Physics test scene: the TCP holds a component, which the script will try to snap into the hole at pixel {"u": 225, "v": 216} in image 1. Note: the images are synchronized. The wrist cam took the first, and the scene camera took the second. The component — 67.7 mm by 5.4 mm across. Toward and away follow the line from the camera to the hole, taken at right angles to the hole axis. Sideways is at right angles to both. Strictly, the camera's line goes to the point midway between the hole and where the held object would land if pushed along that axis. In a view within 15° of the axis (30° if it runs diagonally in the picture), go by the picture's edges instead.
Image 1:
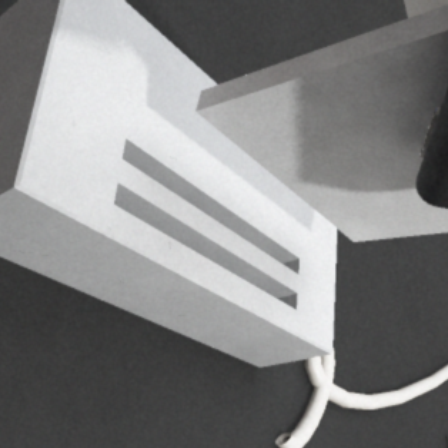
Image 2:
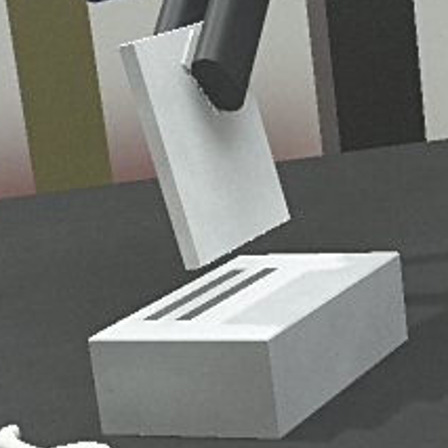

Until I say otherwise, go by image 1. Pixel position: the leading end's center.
[288, 178]
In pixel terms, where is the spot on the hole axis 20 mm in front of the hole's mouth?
[283, 194]
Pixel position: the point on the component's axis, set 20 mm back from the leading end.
[351, 165]
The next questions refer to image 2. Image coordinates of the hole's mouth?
[229, 292]
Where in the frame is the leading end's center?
[240, 243]
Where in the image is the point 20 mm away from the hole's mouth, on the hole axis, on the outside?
[222, 233]
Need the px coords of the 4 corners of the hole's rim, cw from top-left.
[174, 319], [264, 268], [279, 267], [190, 319]
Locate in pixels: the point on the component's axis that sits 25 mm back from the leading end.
[218, 169]
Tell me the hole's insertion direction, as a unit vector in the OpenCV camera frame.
[0.12, 0.95, 0.29]
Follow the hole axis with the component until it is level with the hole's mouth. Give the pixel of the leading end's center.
[247, 296]
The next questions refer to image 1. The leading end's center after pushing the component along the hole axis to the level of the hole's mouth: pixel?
[239, 197]
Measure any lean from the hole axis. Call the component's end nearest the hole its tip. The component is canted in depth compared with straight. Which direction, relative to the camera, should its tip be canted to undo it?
Toward the camera
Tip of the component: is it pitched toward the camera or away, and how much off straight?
Away, 7°
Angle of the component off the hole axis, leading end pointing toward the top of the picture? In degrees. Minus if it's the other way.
8
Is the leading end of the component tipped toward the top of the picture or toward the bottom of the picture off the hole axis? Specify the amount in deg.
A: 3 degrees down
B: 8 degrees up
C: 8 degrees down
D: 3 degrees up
B
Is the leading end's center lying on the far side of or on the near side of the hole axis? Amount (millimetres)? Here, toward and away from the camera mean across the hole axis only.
9.2 mm to the far side
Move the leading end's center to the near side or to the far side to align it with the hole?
near side
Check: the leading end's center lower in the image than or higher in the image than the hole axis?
higher
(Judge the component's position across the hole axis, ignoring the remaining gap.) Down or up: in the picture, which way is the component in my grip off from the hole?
up
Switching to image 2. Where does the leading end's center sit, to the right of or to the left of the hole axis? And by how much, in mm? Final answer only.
5.6 mm right
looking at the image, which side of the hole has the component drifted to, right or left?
right
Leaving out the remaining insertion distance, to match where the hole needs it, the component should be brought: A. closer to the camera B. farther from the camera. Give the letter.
B
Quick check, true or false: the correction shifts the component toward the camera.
False
